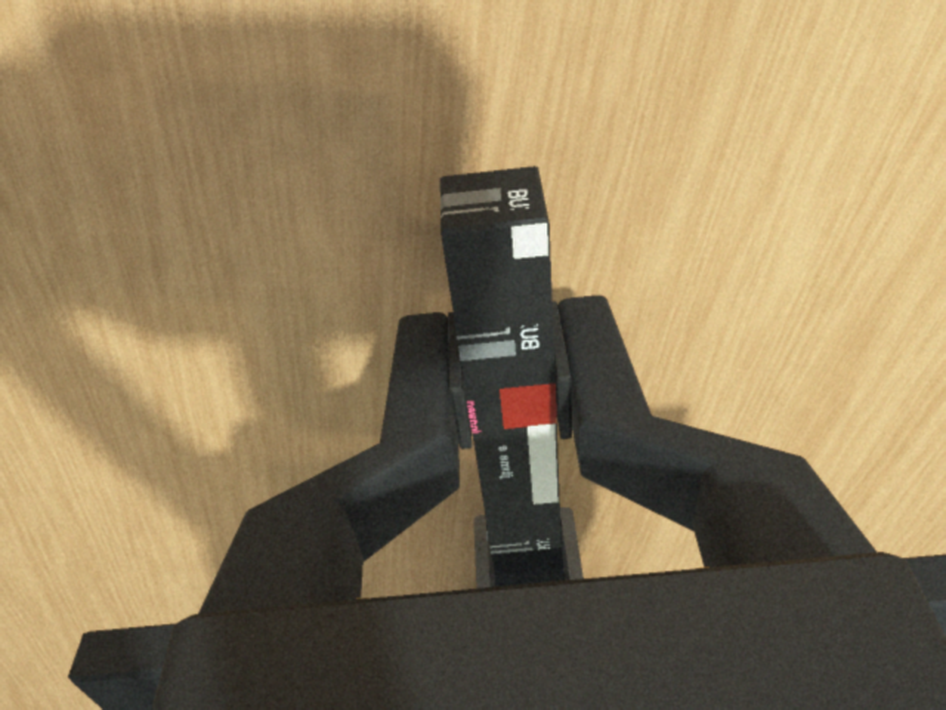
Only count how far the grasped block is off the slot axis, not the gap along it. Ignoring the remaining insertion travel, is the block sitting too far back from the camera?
Yes.
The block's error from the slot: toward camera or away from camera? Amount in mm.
Away from camera, 0.8 mm.
